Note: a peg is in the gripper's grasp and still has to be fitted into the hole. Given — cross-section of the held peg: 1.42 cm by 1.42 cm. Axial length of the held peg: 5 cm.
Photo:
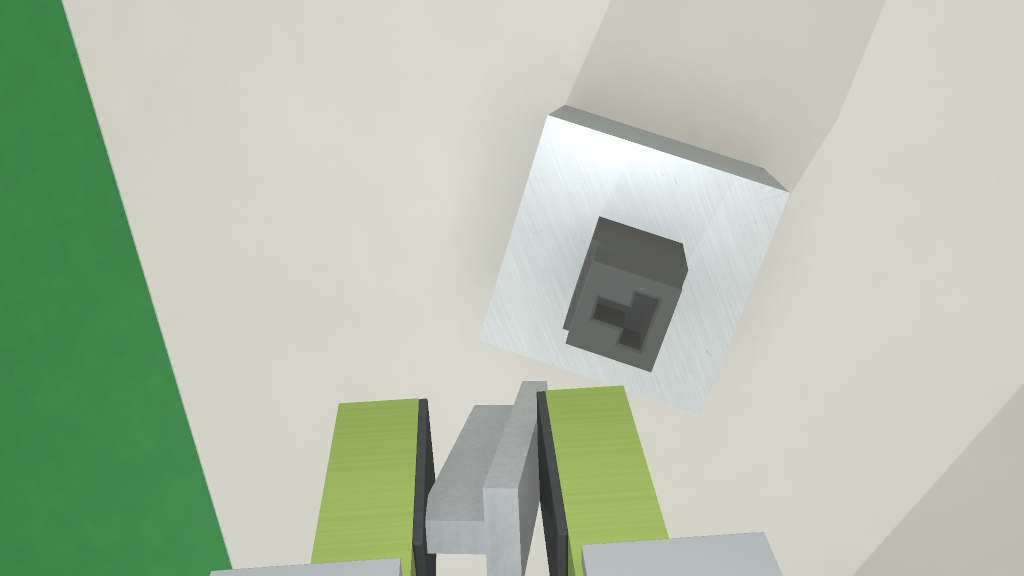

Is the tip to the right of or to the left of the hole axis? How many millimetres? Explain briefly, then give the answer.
Tip at (511, 416), hole at (622, 317)
Gap along the axis ≈ 87.3 mm
Pushed straight in, it lands at (556, 296)
Its miss has a component of 69.7 px to the left
Scale that way ≈ 3.49 px/mm
Offset = 69.7 / 3.49 = 20.0 mm
Answer: 20.0 mm left
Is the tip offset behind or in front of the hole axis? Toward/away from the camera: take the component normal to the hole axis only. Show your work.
Tip at (511, 416), hole at (622, 317)
Gap along the axis ≈ 87.3 mm
Pushed straight in, it lands at (556, 296)
Its miss has a component of 6.0 px toward the viewer
Scale that way ≈ 3.34 px/mm
Offset = 6.0 / 3.34 = 1.8 mm
Answer: in front
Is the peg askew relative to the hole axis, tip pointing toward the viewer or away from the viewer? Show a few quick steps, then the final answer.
Tip at (511, 416)
50 mm back along its center line: (468, 536)
If it were straight, that would be at (457, 562)
The difference has a component of 27.3 px toward the viewer
At about 6.44 px/mm, that's 27.3 / 6.44 = 4.2 mm
Its tail end leans asin(4.2 / 50) = 5° that way, so its tip points away from the viewer
Answer: away
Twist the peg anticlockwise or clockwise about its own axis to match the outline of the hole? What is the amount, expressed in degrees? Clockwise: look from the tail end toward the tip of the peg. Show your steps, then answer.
Across its tip, its midline runs from (474, 417) to (548, 416)
Matched to the hole, that would run from (476, 405) to (546, 428)
So it's rolled about 20° anticlockwise
Answer: 20° clockwise
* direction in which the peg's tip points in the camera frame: [0.12, -0.18, 0.98]
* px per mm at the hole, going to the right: 3.5
